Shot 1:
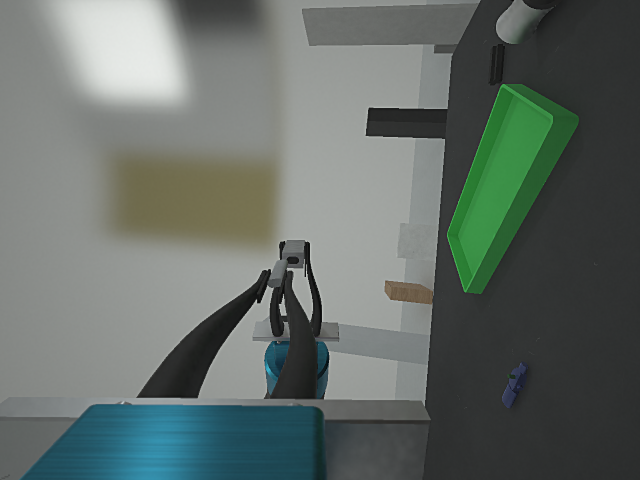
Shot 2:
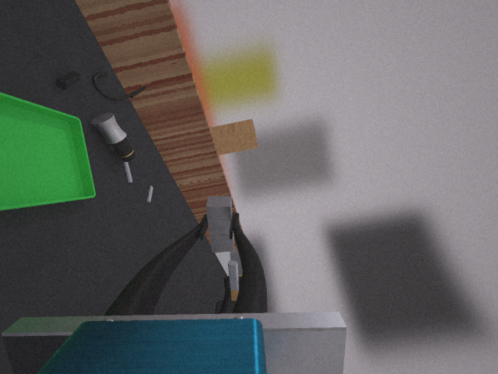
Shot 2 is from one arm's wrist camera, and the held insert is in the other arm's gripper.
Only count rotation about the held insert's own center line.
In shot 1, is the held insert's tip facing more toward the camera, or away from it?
Away

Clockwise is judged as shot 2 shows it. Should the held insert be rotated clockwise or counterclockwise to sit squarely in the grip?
Counterclockwise

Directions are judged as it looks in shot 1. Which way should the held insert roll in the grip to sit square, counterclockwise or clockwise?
Clockwise
